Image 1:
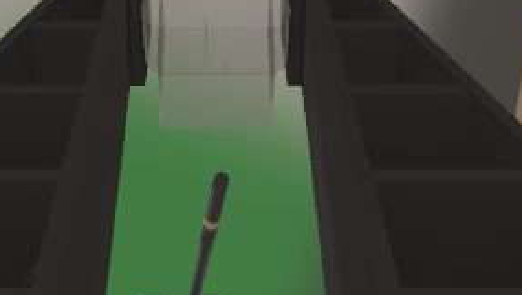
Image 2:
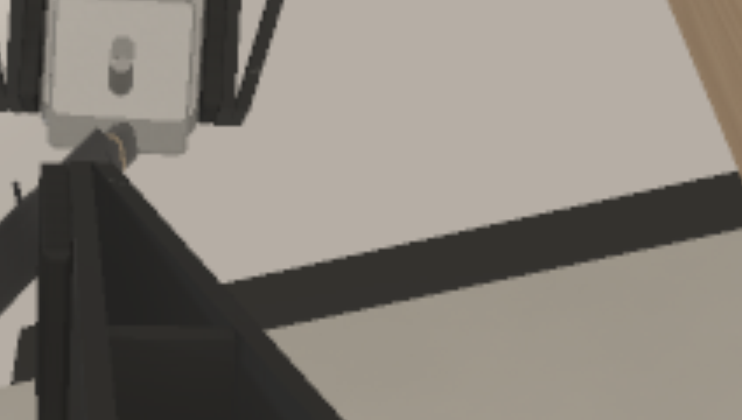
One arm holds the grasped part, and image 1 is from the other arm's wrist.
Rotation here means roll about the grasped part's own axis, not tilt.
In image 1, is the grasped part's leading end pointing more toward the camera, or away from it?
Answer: toward
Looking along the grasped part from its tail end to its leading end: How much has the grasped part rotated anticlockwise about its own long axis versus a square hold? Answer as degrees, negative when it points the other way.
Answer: 13.2
